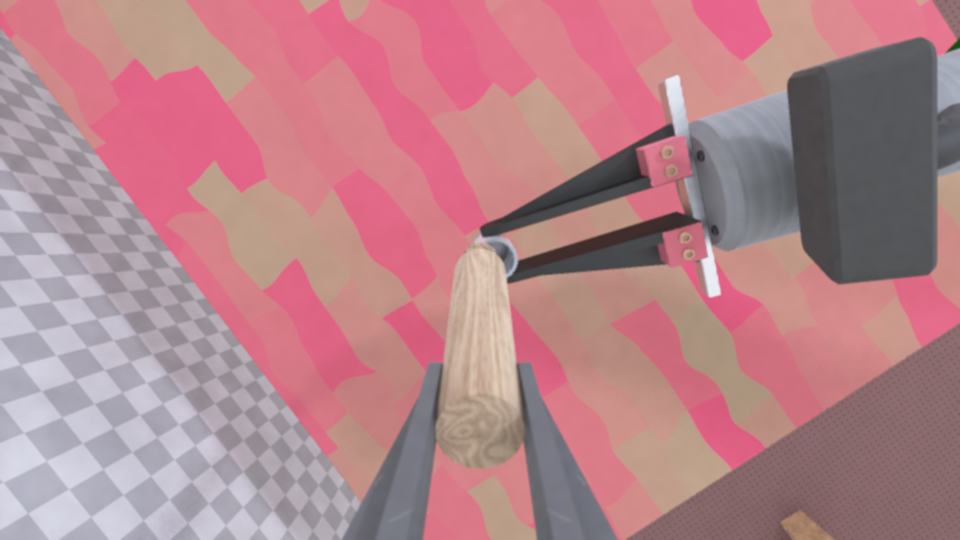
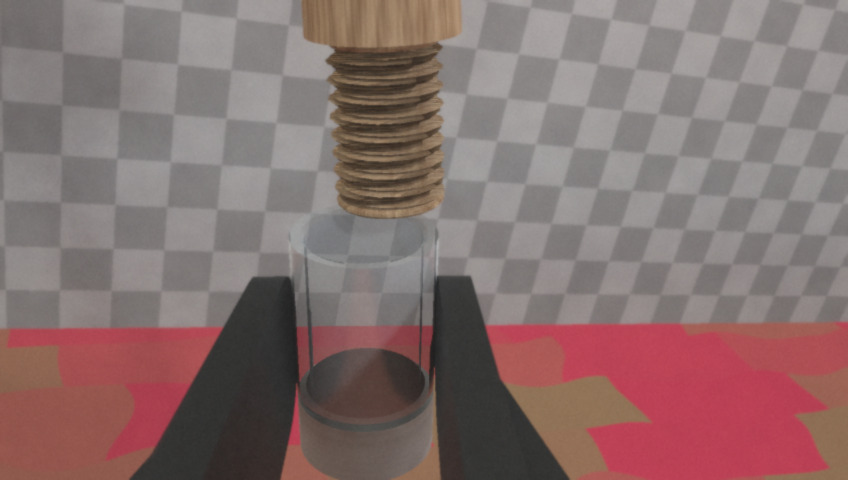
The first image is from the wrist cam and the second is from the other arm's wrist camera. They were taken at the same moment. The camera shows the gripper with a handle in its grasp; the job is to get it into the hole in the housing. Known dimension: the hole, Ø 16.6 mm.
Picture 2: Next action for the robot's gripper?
Tilt the handle's tail end 3 degrees right and 3 degrees closer to the camera, pivoting on its leading end. Move the handle 4 mm left and 7 mm closer to the camera. Then slide it straight in.

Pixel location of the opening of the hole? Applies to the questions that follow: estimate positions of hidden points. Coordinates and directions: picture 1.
(496, 259)

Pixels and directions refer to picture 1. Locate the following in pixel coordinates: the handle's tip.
(479, 258)

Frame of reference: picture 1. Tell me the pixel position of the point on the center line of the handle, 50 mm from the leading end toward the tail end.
(479, 296)

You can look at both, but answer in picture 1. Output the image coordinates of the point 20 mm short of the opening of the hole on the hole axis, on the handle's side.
(499, 269)

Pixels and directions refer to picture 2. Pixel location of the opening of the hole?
(363, 233)

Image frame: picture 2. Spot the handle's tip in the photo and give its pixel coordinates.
(390, 200)

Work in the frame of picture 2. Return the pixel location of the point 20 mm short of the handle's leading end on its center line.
(384, 61)

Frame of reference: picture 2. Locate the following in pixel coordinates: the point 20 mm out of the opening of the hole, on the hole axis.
(362, 91)

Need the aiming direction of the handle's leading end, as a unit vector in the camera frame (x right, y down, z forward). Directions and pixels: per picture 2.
[0.03, 0.92, 0.40]

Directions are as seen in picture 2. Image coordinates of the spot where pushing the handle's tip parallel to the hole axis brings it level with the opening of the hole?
(390, 212)

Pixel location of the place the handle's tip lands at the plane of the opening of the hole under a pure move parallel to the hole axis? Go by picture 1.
(479, 257)
